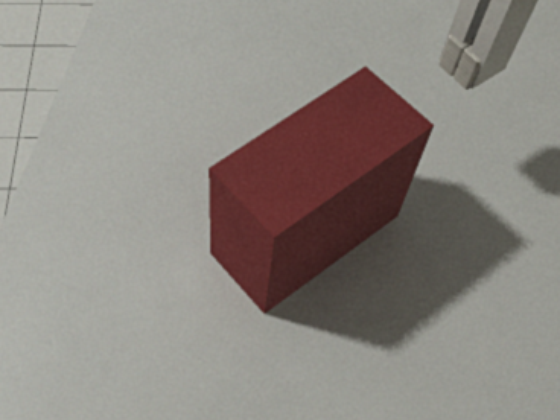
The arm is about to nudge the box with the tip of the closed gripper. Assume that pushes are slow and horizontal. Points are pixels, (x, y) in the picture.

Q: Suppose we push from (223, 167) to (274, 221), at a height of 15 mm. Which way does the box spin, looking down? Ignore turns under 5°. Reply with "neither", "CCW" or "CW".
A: CCW
